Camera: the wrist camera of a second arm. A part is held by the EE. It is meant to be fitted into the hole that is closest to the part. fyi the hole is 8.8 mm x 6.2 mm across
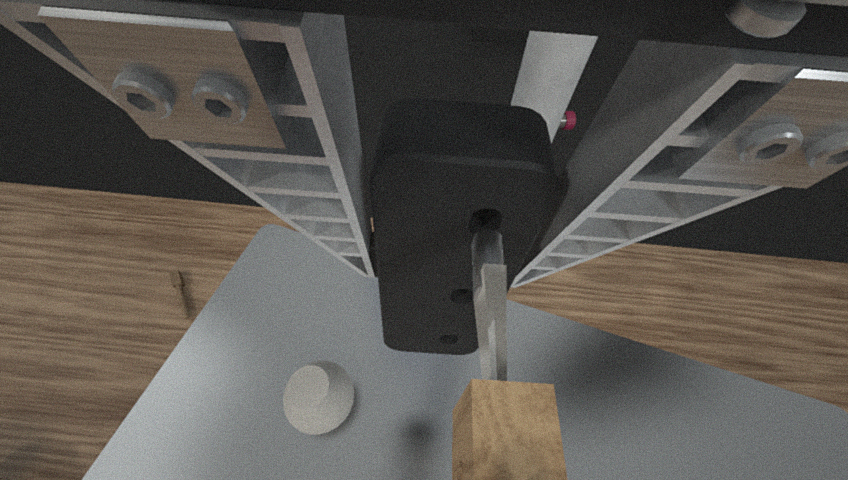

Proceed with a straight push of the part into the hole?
Yes. It's lined up and straight, so push it straight in.
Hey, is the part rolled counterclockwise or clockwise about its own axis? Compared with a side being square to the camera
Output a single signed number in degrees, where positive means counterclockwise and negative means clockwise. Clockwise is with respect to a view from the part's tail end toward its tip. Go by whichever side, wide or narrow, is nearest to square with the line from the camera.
-13
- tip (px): [486, 240]
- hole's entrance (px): [485, 222]
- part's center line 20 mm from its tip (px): [492, 341]
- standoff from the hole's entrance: 4.3 mm
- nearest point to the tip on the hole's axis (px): [486, 240]
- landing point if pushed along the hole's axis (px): [485, 222]
